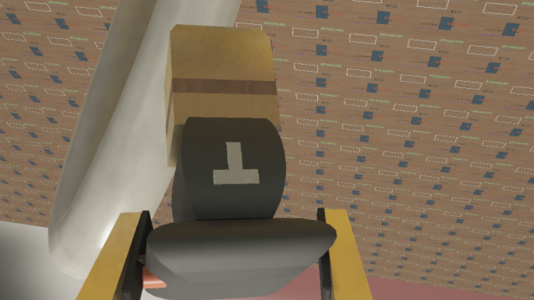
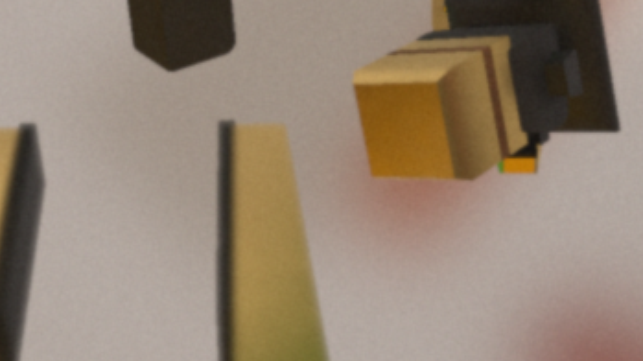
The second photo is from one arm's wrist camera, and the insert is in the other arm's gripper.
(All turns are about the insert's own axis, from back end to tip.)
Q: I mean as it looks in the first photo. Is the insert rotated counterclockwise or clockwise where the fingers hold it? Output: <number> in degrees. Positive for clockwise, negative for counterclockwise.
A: 15
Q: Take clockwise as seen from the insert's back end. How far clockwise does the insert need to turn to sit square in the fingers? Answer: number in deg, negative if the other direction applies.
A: -15
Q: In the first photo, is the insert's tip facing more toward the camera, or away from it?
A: away
